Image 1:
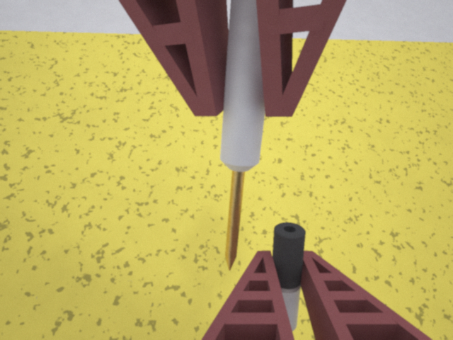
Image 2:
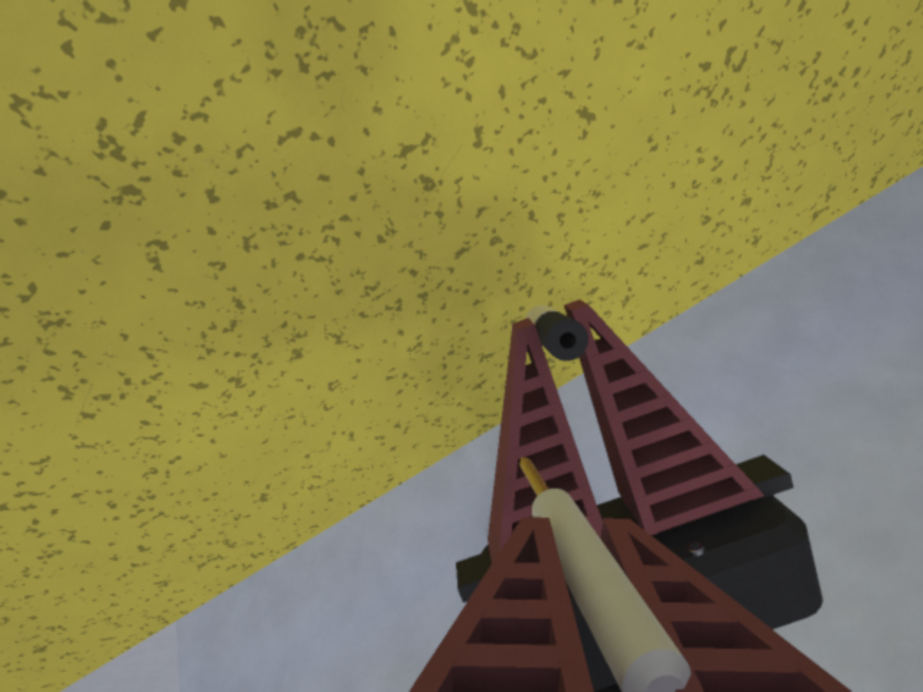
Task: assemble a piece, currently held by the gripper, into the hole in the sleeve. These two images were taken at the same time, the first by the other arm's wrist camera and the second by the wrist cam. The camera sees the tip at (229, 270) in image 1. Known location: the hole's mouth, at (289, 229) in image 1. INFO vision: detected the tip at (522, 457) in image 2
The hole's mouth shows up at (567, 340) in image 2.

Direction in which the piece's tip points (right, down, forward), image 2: [-0.12, -0.16, 0.98]
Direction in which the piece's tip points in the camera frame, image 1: [-0.08, 0.94, 0.33]
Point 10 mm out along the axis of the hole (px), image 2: (576, 346)
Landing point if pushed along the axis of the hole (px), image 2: (521, 455)
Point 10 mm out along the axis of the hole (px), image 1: (291, 203)
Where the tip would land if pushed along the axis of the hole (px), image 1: (229, 276)
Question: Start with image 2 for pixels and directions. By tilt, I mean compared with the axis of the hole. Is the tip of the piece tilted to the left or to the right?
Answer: The tip is tilted to the left.
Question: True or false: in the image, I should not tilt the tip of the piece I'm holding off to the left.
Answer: True
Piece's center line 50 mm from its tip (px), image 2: (580, 554)
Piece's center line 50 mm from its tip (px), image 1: (247, 74)
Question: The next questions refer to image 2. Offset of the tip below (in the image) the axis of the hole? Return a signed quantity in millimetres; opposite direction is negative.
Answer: 31.3
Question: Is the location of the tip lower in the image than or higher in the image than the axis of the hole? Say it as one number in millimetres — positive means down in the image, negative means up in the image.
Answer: 31.3
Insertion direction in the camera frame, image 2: [-0.04, -0.16, 0.99]
